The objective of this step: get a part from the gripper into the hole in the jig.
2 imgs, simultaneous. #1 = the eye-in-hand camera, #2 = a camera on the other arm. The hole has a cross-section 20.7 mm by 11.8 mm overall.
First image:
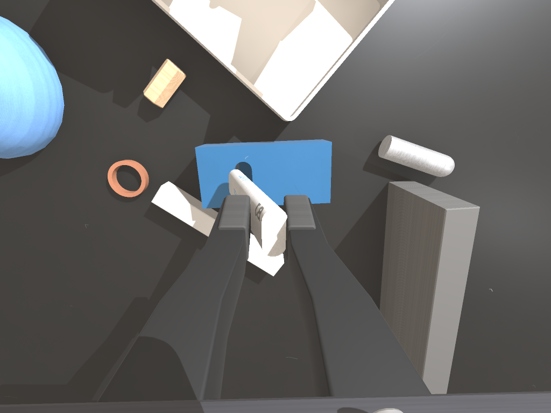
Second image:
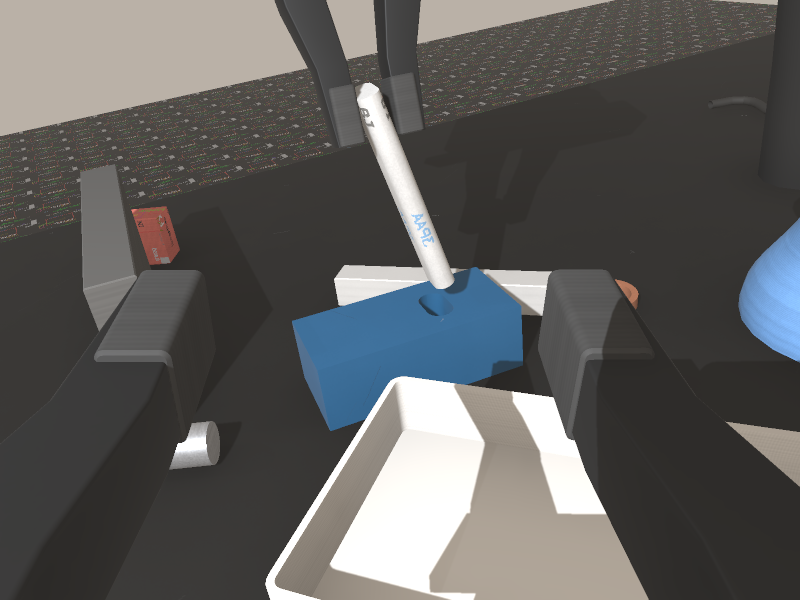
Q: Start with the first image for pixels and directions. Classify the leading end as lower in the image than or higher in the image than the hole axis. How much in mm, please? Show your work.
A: Leading end at (236, 183), hole at (243, 176)
Gap along the axis ≈ 11.2 mm
Pushed straight in, it lands at (237, 179)
Its miss has a component of 2.9 px down in the image
Scale that way ≈ 1.43 px/mm
Offset = 2.9 / 1.43 = 2.0 mm
Answer: lower, 2.0 mm

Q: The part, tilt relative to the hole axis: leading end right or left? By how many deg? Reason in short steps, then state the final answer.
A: Leading end at (236, 183)
50 mm back along its center line: (251, 203)
If it were straight, that would be at (224, 205)
The difference has a component of 27.2 px right
At about 2.1 px/mm, that's 27.2 / 2.1 = 13.0 mm
Its tail end leans asin(13.0 / 50) = 15° that way, so its leading end points left
Answer: left, 15°

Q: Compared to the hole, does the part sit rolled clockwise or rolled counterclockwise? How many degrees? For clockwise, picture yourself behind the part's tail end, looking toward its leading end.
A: clockwise, 3°

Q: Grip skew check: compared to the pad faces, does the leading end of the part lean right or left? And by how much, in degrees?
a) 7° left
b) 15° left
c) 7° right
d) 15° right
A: b
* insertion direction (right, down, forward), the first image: [-0.03, -0.30, 0.95]
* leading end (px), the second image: (440, 277)
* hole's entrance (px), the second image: (435, 304)
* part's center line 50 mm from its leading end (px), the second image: (400, 180)
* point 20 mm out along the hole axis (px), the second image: (431, 264)
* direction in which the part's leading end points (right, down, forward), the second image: [0.35, 0.76, 0.55]
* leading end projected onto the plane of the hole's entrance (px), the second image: (442, 299)

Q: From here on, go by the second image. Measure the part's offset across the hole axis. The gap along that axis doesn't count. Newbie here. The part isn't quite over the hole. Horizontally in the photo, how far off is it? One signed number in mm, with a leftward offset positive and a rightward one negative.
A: -3.2 mm
